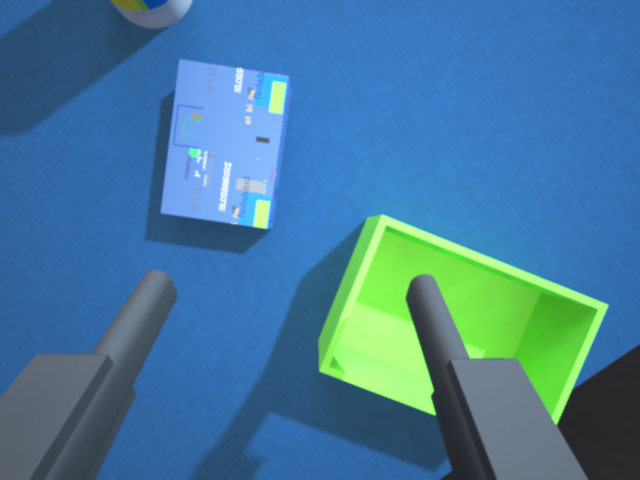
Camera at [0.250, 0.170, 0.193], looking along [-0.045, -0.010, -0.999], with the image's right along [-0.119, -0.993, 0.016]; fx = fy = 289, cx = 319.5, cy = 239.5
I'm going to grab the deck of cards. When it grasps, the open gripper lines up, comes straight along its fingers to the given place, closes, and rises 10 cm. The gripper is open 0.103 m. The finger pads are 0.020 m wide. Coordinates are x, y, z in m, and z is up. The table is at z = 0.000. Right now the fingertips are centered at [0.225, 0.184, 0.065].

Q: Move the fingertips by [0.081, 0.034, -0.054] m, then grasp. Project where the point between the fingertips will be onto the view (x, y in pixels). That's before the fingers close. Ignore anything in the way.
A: [229, 146]

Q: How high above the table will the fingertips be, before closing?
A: 0.011 m

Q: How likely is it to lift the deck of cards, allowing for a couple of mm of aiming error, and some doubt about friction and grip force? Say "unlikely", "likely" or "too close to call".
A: likely
